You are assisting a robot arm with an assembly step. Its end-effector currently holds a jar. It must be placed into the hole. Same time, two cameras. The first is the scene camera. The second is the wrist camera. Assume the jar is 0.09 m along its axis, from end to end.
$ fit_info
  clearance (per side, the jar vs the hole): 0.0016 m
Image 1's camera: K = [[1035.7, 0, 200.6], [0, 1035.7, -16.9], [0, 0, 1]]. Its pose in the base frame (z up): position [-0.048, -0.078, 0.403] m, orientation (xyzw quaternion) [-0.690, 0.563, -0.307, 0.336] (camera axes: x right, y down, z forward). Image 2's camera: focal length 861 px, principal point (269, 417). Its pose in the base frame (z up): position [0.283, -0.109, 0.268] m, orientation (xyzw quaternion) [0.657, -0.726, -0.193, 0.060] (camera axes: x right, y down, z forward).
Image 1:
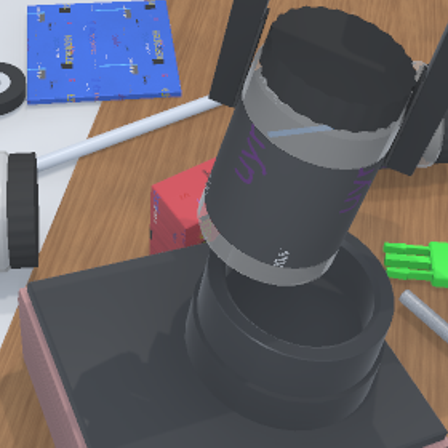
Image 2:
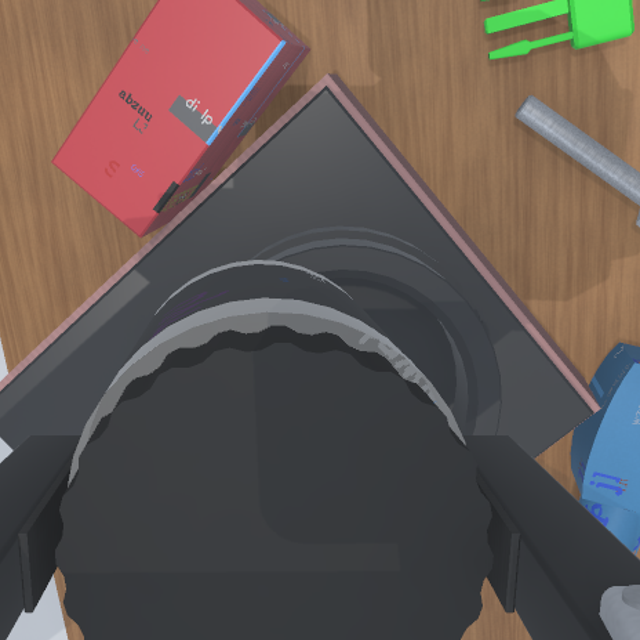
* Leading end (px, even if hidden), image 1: (265, 230)
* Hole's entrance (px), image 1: (301, 279)
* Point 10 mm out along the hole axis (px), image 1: (307, 261)
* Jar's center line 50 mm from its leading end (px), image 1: (306, 137)
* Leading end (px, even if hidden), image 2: (260, 386)
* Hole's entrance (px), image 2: (342, 405)
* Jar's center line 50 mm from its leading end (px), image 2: (266, 456)
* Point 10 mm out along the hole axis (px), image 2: (343, 416)
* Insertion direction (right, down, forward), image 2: [0.06, -0.27, 0.96]
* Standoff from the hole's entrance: 11.4 mm
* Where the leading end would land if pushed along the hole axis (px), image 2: (263, 375)
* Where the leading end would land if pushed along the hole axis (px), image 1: (259, 251)
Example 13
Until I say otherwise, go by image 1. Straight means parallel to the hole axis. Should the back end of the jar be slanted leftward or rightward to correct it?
It should be slanted leftward.
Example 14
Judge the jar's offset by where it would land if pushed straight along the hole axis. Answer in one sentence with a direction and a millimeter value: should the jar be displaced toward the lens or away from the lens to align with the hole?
It should be displaced 6.9 mm toward the lens.
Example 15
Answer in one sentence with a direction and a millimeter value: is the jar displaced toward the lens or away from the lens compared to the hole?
It is displaced 6.9 mm away from the lens.
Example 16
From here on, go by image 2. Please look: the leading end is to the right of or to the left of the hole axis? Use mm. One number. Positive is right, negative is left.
-18.6
